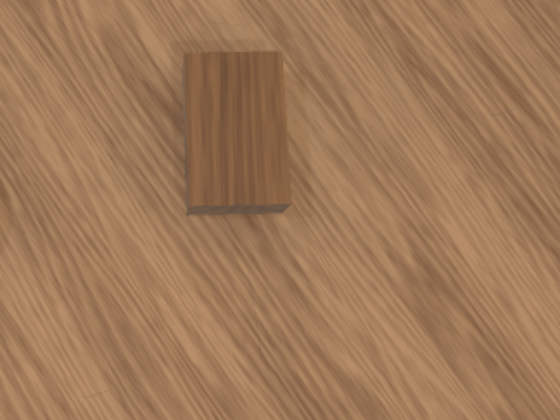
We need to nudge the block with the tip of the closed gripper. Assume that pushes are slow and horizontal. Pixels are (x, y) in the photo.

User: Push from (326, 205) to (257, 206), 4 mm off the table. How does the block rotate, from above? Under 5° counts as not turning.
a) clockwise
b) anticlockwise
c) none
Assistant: a
